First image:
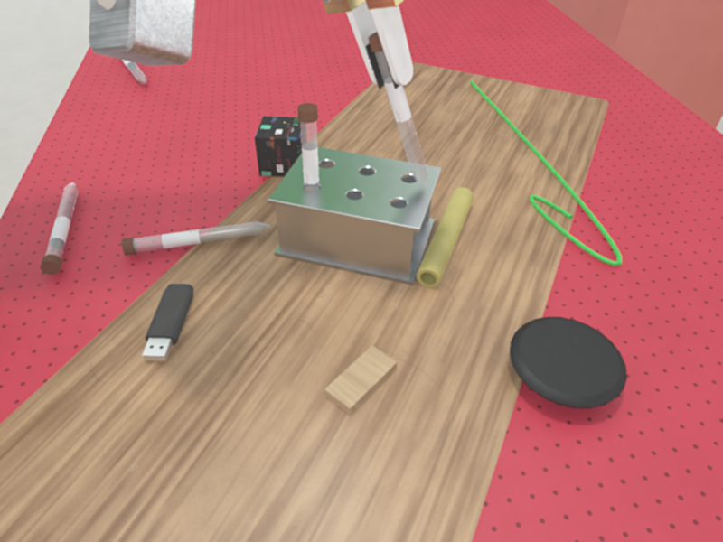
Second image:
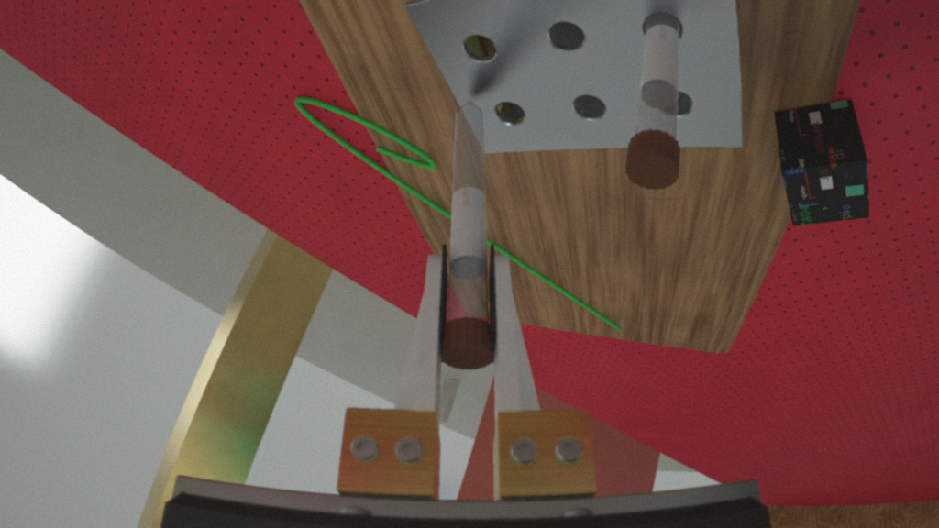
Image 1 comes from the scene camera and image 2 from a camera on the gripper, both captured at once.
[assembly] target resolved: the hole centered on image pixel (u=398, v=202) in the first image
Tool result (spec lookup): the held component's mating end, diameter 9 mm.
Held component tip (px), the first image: (423, 185)
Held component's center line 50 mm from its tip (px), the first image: (402, 113)
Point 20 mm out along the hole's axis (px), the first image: (401, 174)
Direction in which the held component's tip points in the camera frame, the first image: [0.32, 0.72, 0.61]
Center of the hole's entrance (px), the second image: (479, 49)
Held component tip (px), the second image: (469, 102)
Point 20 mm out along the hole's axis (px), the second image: (460, 90)
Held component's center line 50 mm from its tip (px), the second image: (468, 207)
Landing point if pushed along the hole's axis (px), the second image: (471, 98)
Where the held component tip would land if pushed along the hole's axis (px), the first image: (423, 188)
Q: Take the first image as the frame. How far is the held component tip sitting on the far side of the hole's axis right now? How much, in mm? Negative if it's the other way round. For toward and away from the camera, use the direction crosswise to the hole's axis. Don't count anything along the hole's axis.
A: 17
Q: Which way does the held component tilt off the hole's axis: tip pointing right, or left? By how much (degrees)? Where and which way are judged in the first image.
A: Right, 19°
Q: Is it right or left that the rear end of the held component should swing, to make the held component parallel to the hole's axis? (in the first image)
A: Right
